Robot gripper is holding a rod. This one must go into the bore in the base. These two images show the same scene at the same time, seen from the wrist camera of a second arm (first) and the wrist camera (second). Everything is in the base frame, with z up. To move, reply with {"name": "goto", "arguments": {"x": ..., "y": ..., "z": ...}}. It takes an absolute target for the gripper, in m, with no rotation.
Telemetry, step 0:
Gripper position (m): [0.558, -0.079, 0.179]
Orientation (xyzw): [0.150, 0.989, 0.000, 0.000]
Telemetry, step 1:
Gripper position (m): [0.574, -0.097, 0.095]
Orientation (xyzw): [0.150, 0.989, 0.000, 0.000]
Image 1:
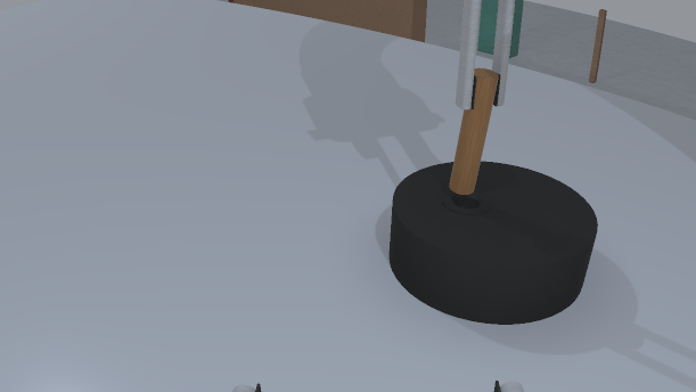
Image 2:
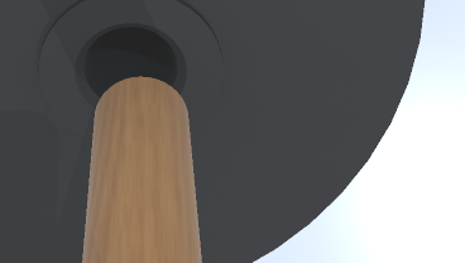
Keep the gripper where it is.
{"name": "goto", "arguments": {"x": 0.574, "y": -0.097, "z": 0.095}}

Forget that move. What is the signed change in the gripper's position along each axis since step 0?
[0.016, -0.018, -0.084]

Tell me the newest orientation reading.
[0.150, 0.989, 0.000, 0.000]
